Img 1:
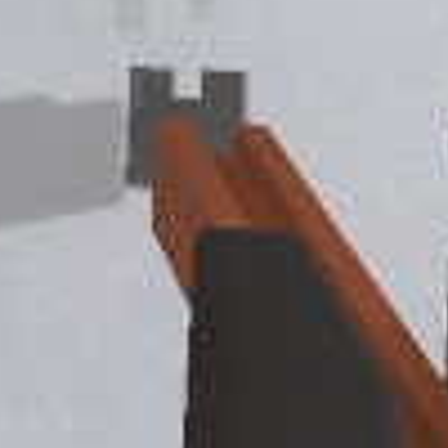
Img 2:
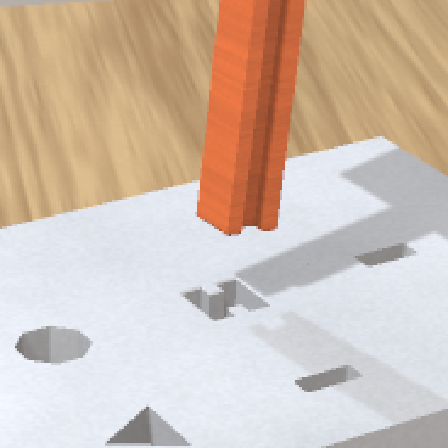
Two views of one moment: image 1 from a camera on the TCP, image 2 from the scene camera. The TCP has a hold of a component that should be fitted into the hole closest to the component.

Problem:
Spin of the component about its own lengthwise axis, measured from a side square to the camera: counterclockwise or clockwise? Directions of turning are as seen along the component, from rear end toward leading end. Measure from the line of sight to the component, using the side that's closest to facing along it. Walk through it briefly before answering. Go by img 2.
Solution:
Across its leading end, its midline runs from (211, 227) to (260, 221)
Square to the camera, that would run from (207, 221) to (265, 227)
So it's rolled about 35° counterclockwise
So: counterclockwise

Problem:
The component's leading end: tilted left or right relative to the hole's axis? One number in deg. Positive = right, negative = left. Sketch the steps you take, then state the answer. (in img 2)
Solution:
Leading end at (236, 224)
20 mm back along its center line: (255, 61)
If it were straight, that would be at (241, 67)
The difference has a component of 13.6 px right
At about 8.66 px/mm, that's 13.6 / 8.66 = 1.6 mm
Its rear end leans asin(1.6 / 20) = 5° that way, so its leading end points left
So: -5

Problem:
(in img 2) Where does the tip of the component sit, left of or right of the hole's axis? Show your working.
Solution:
Leading end at (236, 224), hole at (225, 298)
Gap along the axis ≈ 9.4 mm
Pushed straight in, it lands at (233, 293)
Its miss has a component of 7.7 px right
Scale that way ≈ 8.18 px/mm
Offset = 7.7 / 8.18 = 0.9 mm
So: right

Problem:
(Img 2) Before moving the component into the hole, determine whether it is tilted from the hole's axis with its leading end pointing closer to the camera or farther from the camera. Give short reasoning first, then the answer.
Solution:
If it were straight, the component would be seen about 64° from end-on
It's seen about 71° from end-on
Its rear end leans 71 - 64 = 7° farther from the camera, so its leading end points closer to the camera
So: closer

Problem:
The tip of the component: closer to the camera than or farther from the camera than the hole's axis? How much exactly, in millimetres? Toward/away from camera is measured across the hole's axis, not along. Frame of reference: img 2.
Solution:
farther, 1.3 mm

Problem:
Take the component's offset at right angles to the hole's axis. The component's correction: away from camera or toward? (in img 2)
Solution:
Toward the camera.

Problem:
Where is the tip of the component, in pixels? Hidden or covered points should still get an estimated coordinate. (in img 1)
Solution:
(207, 174)

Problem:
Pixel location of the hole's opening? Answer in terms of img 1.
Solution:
(186, 129)

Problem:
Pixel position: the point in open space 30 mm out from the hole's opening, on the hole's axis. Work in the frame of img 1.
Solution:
(346, 262)

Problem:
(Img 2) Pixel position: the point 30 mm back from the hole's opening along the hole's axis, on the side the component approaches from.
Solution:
(233, 66)

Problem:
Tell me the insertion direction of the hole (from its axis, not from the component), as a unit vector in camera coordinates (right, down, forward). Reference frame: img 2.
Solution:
[0.01, 0.84, 0.53]

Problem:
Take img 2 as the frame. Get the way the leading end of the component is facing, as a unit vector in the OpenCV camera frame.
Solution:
[-0.08, 0.89, 0.44]

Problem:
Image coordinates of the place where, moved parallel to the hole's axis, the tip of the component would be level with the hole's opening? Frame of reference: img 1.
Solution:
(165, 137)

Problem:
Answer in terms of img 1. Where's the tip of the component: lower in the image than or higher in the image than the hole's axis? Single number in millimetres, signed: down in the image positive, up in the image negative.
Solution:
0.5
